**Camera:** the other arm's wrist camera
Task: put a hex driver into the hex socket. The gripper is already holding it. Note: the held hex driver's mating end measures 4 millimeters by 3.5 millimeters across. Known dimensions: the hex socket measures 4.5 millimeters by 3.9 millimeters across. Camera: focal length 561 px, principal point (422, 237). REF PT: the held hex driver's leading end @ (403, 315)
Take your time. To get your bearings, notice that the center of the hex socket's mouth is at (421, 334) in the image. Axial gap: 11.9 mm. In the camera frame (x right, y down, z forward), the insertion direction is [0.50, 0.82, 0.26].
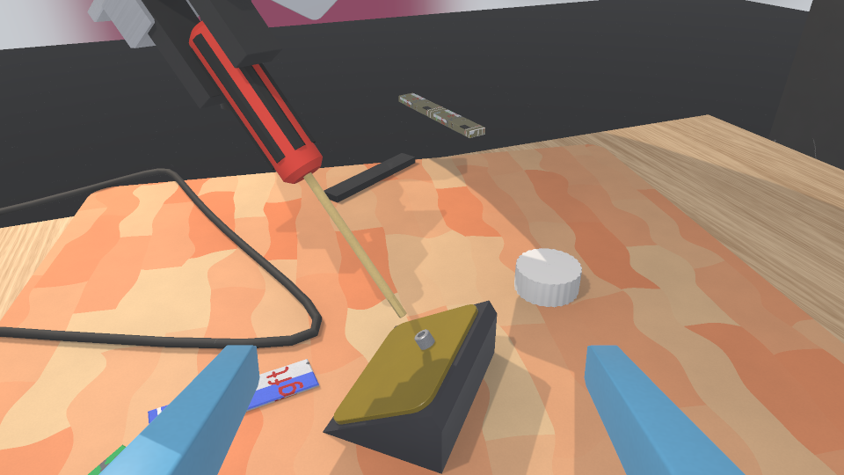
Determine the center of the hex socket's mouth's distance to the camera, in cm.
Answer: 25.7 cm
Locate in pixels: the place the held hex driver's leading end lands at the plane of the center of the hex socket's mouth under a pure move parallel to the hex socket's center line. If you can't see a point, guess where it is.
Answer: (416, 336)
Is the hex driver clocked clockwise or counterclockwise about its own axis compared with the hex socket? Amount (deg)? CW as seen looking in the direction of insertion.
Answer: Can't tell exactly from this view: probably between 37 deg clockwise and 15 deg counterclockwise. I'd look again from closer, or from another side.
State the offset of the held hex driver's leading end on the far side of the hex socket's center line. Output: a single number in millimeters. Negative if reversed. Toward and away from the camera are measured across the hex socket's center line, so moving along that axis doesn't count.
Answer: 1
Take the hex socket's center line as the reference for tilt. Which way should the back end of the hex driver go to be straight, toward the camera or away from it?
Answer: Toward the camera, by 11°.
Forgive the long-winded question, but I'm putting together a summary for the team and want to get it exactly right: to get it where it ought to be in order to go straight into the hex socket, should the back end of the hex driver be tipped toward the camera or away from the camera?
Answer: Toward
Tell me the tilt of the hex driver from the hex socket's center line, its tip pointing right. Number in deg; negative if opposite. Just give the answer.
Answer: 1
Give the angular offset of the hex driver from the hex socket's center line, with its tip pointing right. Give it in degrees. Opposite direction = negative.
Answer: 1
